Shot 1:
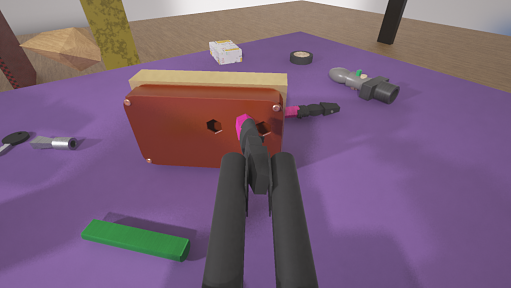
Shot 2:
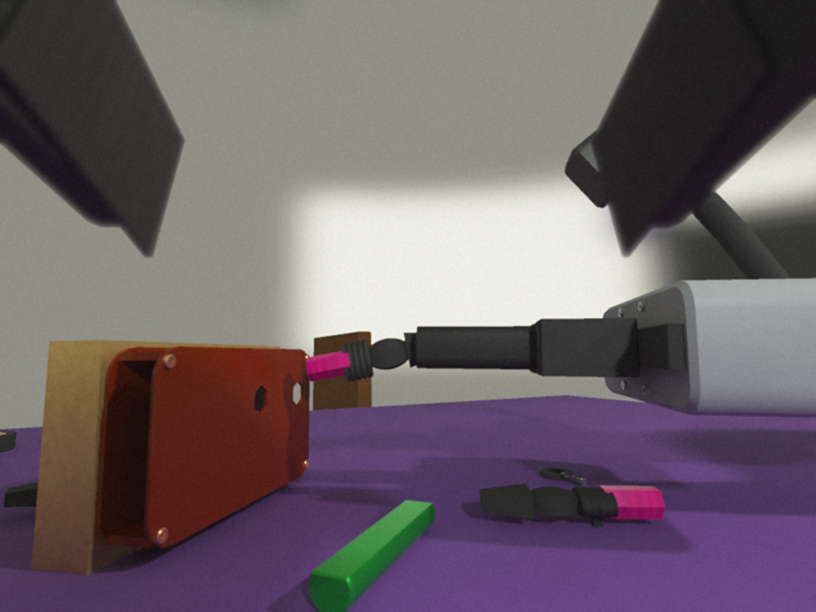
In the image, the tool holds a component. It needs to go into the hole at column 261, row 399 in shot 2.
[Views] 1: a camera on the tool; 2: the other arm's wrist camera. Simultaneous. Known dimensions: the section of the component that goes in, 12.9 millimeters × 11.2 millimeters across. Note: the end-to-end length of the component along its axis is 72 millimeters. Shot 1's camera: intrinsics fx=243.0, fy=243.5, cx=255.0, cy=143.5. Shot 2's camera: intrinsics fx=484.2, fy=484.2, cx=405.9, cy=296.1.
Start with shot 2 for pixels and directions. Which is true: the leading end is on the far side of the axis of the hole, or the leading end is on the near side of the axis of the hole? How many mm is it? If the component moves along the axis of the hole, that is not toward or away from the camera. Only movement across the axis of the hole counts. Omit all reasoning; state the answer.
Far side, 24.4 mm
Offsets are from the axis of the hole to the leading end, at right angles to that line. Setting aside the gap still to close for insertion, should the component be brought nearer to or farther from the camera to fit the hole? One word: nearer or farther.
nearer
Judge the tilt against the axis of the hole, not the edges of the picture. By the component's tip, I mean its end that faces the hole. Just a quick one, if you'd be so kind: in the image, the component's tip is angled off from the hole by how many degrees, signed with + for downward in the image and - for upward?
+11°
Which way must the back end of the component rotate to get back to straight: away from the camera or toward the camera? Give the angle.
Toward the camera, 13°
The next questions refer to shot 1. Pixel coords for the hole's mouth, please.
(214, 126)
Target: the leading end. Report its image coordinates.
(244, 122)
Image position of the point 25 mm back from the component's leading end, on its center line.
(248, 138)
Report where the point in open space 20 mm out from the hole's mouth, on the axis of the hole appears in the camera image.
(207, 142)
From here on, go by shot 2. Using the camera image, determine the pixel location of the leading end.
(308, 369)
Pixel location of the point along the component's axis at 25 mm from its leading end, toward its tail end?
(356, 360)
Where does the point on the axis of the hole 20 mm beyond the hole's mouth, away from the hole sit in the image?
(300, 399)
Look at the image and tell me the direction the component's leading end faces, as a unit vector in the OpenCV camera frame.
[-0.98, 0.19, -0.02]
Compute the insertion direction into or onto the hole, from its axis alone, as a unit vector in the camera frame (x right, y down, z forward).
[-0.97, 0.04, 0.24]
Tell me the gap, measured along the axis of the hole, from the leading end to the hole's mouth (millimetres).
12.1 mm
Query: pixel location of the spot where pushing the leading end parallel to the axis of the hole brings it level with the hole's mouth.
(287, 369)
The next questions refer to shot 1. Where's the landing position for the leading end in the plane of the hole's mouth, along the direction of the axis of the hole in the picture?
(246, 113)
